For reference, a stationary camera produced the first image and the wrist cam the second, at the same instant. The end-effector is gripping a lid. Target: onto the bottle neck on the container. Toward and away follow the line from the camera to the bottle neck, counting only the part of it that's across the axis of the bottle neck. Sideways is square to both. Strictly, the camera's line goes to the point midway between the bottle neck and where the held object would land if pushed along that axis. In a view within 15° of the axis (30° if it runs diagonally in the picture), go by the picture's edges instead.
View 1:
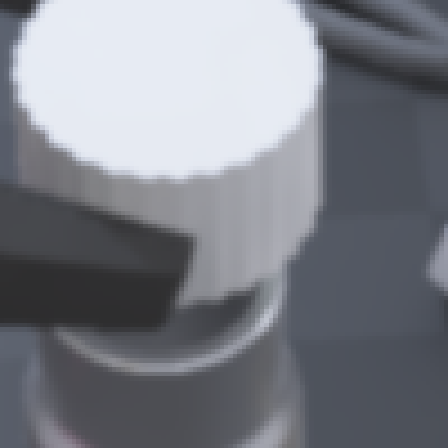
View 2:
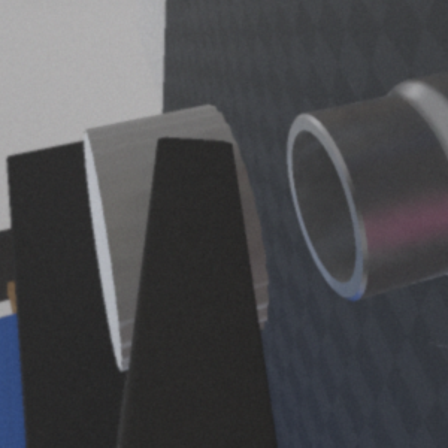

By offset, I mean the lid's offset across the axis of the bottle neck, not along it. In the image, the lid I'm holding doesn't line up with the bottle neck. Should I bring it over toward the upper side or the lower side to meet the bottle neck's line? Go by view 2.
lower
